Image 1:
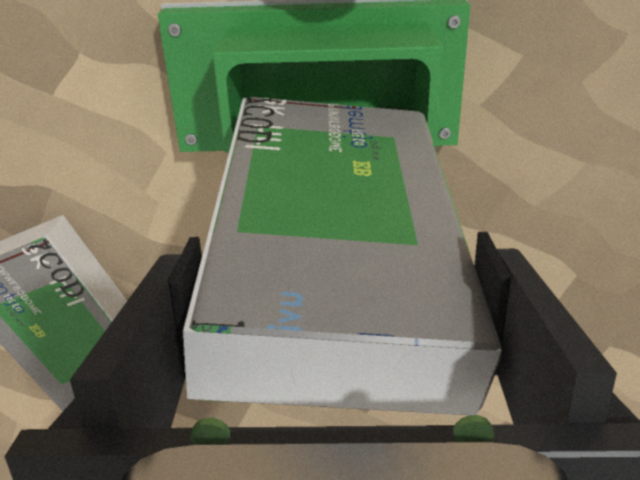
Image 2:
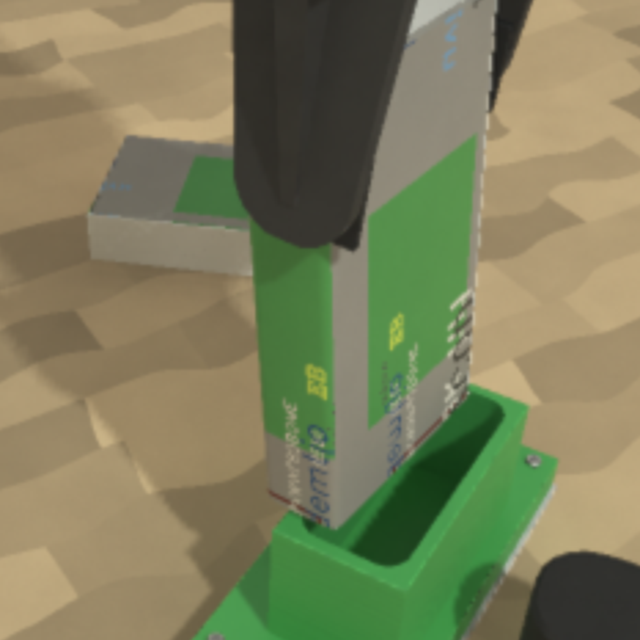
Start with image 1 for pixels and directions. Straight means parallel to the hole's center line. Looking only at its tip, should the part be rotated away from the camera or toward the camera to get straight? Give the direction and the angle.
Away from the camera, 5°
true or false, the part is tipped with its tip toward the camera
true
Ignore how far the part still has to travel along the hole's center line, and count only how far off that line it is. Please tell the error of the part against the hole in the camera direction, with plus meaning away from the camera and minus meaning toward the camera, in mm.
+9 mm
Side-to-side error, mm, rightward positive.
1 mm
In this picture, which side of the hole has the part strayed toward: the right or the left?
It has strayed toward the right.
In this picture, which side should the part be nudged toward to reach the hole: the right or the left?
It should be nudged toward the left.
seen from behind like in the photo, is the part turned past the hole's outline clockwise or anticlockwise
clockwise
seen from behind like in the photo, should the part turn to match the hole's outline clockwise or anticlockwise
anticlockwise
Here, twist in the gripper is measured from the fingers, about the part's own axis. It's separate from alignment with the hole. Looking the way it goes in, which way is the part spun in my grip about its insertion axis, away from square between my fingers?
Clockwise
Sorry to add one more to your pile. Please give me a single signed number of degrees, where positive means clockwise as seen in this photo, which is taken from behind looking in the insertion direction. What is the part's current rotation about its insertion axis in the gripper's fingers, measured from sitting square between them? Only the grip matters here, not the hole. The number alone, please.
7
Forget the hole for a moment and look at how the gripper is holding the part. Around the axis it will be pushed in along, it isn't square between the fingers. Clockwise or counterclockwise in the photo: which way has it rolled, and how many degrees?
clockwise, 7 degrees
